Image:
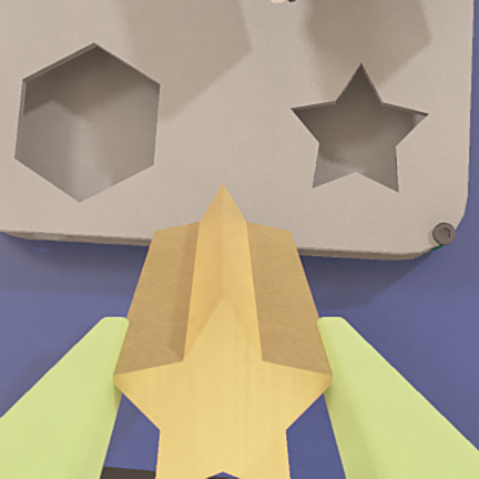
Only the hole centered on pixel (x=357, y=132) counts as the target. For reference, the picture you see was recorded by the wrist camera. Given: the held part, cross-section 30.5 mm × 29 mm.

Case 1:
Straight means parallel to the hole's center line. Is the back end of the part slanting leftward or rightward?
It slants rightward.

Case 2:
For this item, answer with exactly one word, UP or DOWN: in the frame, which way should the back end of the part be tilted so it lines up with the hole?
UP

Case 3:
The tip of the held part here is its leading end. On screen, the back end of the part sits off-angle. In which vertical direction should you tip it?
Up

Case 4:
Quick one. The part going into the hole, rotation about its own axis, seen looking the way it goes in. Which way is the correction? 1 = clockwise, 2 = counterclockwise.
1

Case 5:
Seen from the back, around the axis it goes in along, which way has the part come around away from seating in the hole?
Counterclockwise

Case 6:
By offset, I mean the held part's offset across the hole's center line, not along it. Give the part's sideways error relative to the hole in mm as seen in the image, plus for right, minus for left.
-32 mm

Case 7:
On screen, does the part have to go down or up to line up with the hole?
Up
